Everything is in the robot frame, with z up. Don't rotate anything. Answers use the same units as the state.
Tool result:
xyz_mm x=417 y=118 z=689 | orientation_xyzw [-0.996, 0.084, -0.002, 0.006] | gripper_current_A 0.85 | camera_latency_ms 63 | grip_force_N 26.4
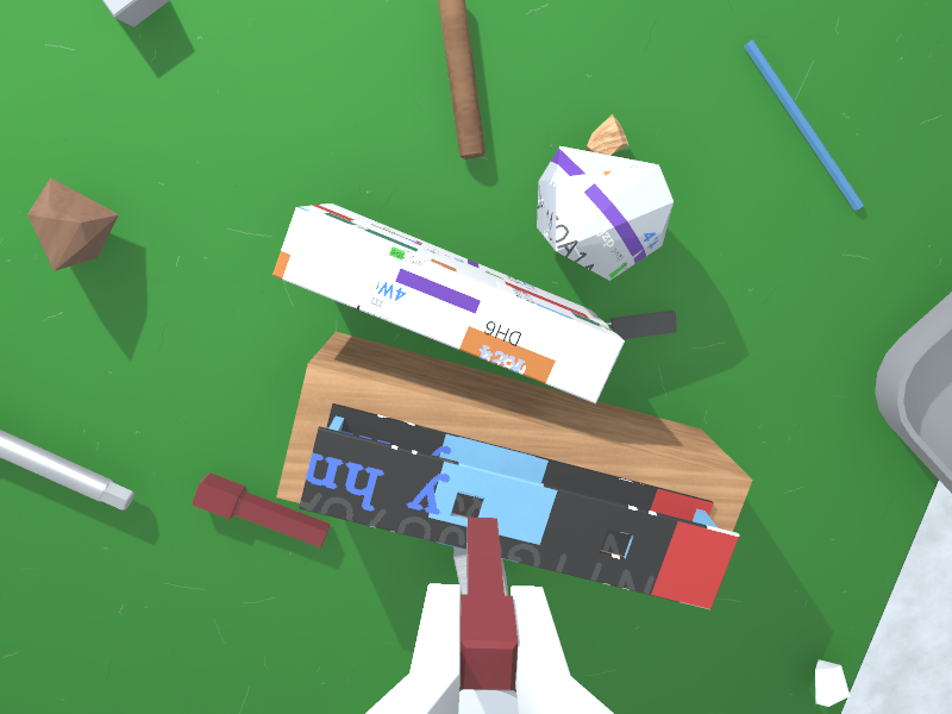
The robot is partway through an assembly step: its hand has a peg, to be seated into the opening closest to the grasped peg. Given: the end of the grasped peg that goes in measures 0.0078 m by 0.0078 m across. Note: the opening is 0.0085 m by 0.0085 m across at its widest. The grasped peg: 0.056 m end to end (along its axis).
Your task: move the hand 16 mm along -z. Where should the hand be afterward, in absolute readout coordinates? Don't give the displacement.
x=417 y=118 z=673
